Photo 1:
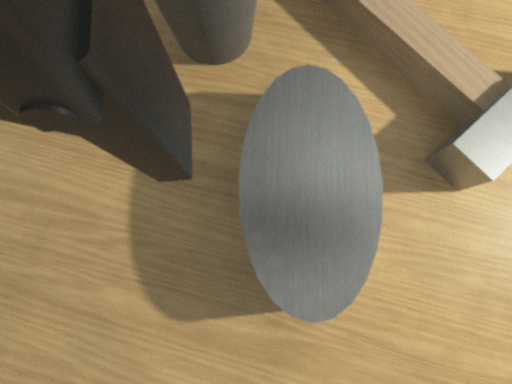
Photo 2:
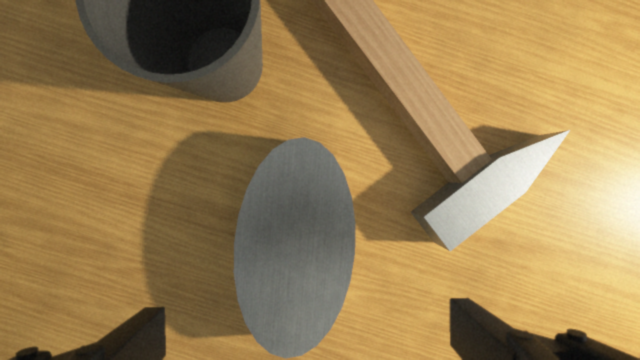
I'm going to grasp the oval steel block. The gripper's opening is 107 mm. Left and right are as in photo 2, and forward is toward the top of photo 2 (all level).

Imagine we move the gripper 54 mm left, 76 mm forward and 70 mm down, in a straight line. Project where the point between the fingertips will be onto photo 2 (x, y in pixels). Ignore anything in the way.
[215, 142]

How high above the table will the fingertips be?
55 mm

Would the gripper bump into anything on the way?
No

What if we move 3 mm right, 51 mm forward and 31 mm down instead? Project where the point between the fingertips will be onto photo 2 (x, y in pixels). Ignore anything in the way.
[316, 188]

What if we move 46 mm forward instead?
[309, 205]

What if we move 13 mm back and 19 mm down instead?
[309, 336]

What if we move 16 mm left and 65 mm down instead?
[281, 275]

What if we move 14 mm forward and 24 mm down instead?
[308, 270]

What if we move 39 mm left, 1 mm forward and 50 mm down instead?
[233, 282]
